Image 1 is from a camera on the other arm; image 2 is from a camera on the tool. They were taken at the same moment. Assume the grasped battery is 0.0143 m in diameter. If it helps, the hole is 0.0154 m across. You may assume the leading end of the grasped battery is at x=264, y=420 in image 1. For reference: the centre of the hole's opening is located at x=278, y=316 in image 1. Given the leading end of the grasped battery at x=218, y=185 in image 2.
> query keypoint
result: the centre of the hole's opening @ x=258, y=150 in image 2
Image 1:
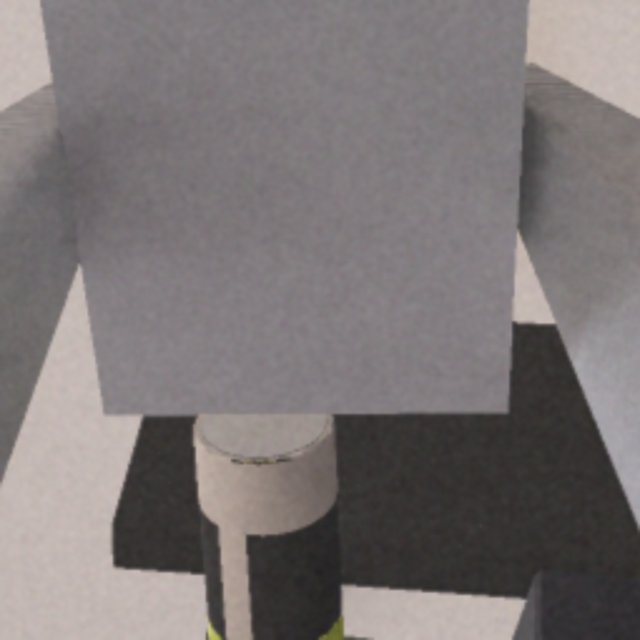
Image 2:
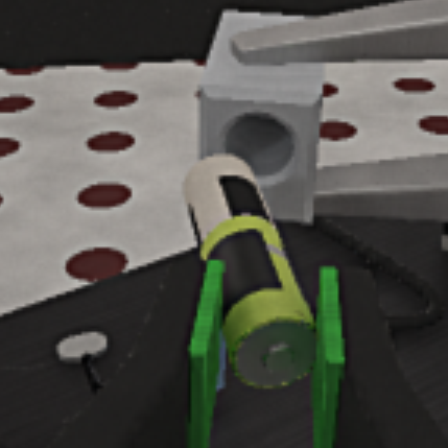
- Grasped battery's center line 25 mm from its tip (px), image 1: x=276, y=629
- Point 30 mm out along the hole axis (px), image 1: x=292, y=531
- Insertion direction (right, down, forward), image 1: [-0.03, -0.85, -0.52]
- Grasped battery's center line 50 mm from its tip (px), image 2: x=277, y=354
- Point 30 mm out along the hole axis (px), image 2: x=246, y=223
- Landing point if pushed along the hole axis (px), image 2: x=229, y=136
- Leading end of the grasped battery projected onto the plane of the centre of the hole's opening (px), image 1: x=252, y=267
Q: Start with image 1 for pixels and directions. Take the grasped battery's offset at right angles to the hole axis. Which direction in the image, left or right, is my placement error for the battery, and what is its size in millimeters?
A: Left, 2.1 mm
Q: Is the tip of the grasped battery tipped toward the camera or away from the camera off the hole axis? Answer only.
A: Away
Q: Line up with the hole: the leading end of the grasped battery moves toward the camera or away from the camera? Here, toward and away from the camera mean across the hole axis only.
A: Toward
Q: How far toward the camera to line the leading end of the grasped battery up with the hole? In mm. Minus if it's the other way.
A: 6.6
